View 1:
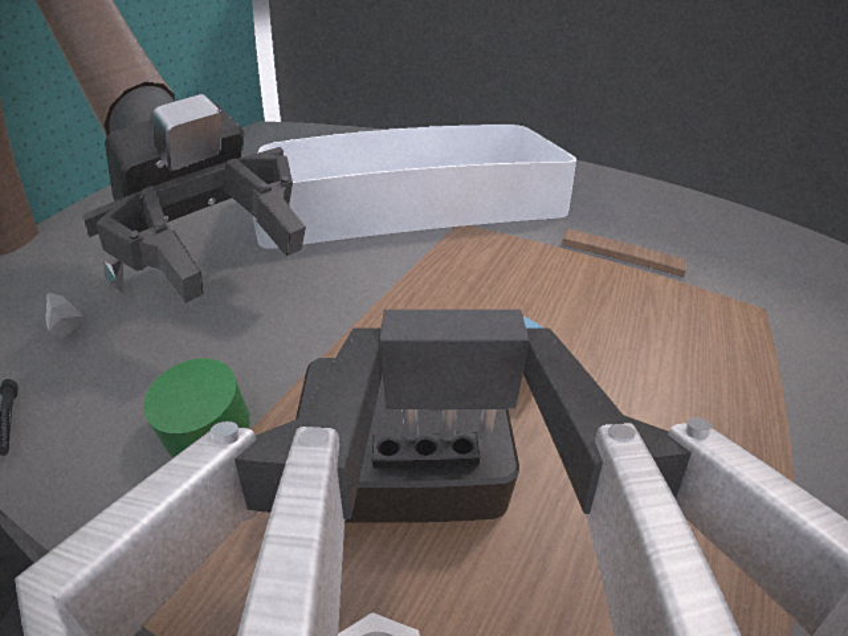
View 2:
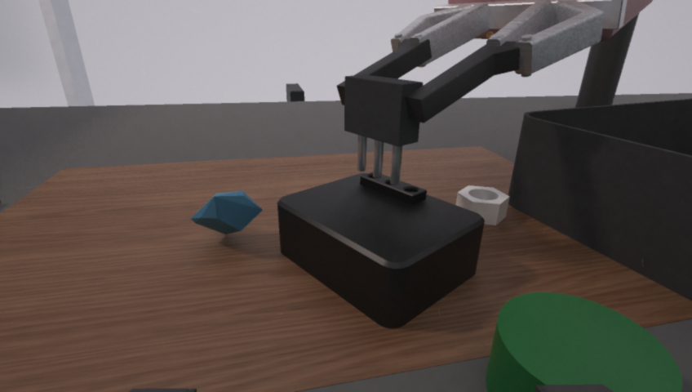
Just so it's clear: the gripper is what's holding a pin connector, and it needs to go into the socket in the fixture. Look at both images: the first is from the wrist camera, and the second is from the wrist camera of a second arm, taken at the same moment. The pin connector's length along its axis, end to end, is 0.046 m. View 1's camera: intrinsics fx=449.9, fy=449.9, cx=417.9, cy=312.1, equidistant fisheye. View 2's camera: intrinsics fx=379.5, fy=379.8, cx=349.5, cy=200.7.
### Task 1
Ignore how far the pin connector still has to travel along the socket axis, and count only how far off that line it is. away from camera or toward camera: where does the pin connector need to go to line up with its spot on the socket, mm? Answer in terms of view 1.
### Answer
toward camera, 3 mm
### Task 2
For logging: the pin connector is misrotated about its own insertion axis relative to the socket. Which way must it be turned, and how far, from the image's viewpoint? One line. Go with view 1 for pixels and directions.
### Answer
counterclockwise 2 degrees
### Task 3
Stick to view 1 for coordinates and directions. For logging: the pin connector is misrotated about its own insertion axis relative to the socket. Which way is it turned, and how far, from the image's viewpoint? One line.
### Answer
clockwise 2 degrees
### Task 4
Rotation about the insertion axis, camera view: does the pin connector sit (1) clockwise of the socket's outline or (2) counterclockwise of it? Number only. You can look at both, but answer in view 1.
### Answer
1
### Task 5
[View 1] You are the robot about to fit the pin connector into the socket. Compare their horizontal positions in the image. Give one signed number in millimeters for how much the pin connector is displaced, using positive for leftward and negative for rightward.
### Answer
-7 mm
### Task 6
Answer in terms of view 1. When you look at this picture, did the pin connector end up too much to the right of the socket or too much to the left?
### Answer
right
